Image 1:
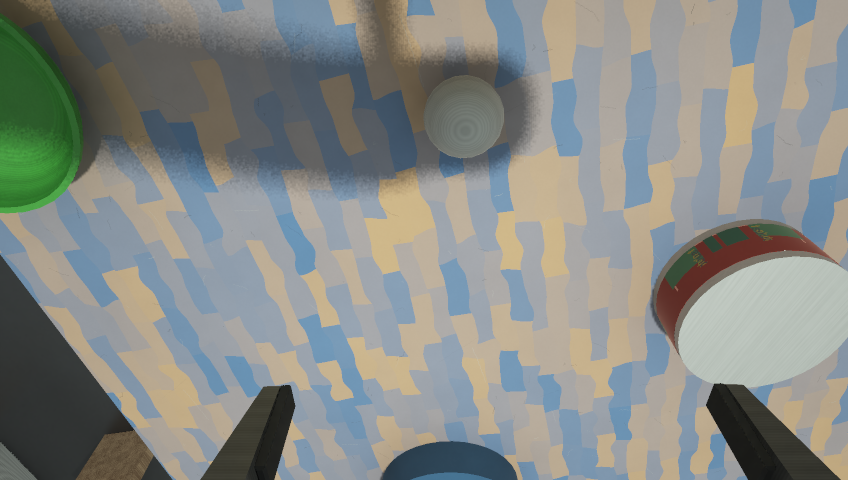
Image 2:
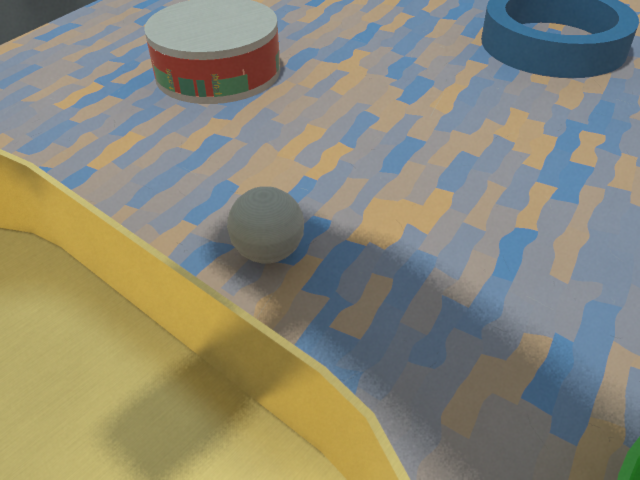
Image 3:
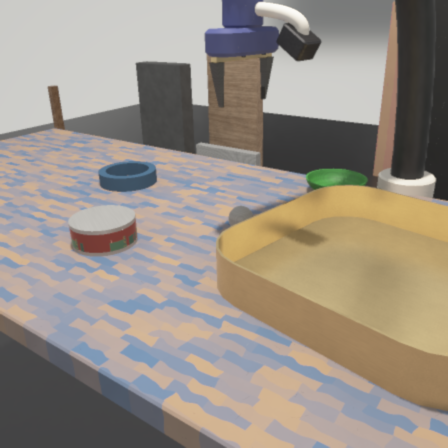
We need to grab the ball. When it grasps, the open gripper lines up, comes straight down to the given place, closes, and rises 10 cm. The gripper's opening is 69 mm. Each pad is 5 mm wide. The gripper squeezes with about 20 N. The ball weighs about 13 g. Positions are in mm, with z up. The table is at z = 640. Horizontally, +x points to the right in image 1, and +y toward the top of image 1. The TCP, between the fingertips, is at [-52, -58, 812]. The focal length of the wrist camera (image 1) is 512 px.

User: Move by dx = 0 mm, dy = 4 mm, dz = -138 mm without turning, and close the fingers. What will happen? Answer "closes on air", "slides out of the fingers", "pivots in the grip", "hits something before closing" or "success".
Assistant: closes on air
